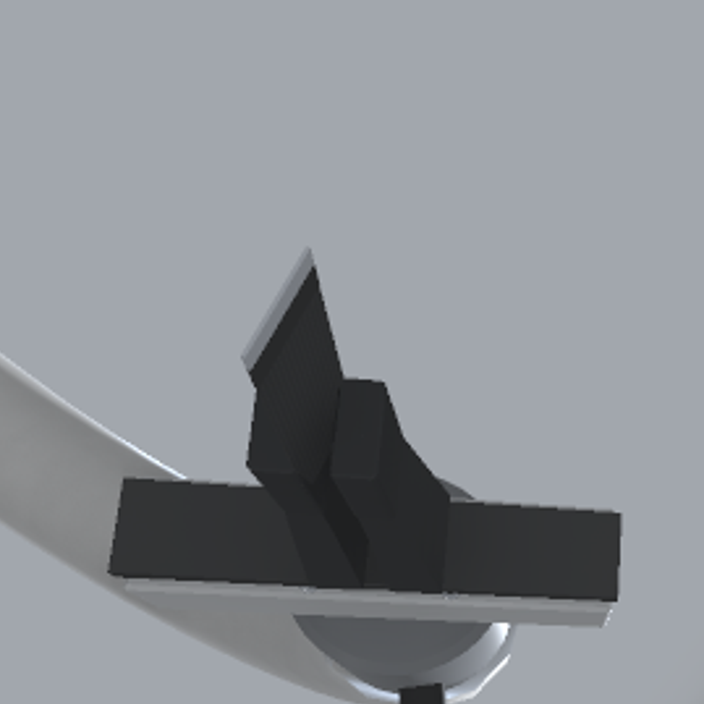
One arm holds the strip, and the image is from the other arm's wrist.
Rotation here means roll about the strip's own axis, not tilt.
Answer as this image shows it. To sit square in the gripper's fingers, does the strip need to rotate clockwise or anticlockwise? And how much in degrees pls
19° anticlockwise
